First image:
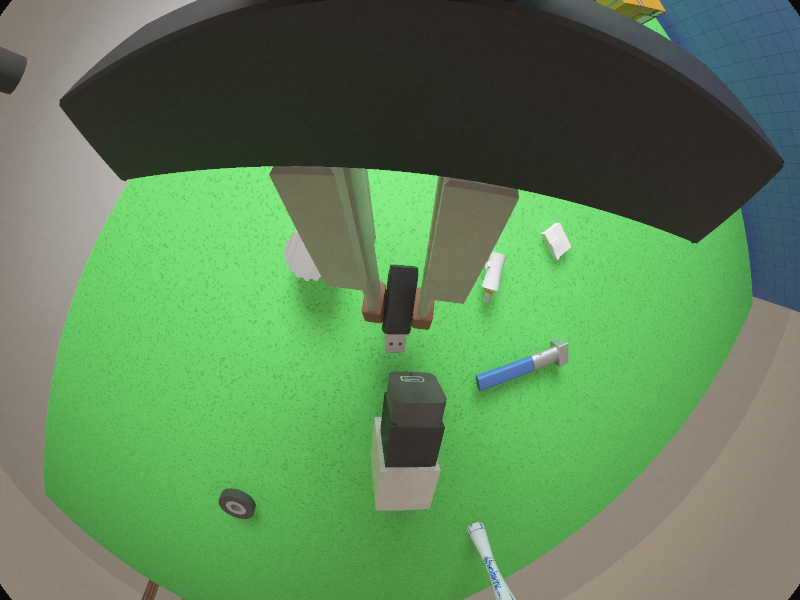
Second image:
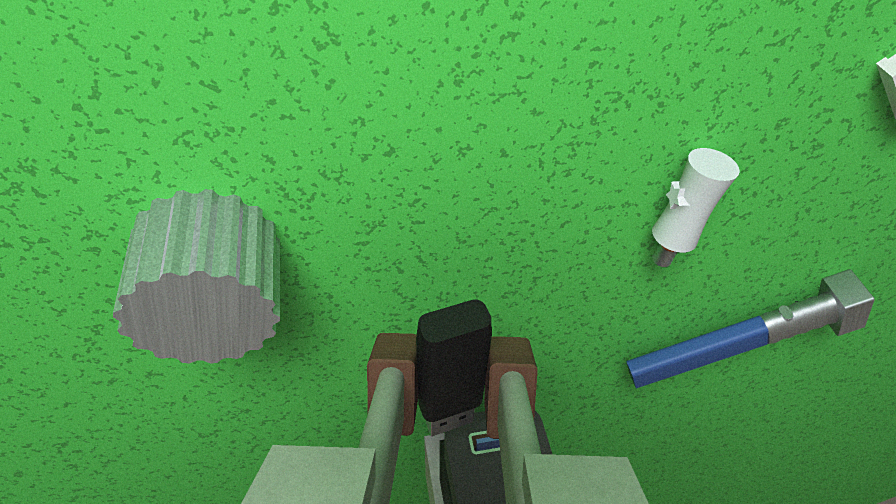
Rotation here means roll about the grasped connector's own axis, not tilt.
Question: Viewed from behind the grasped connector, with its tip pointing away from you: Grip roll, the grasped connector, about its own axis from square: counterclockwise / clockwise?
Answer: counterclockwise
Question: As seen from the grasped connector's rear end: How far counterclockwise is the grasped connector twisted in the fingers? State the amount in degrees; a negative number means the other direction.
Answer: +22
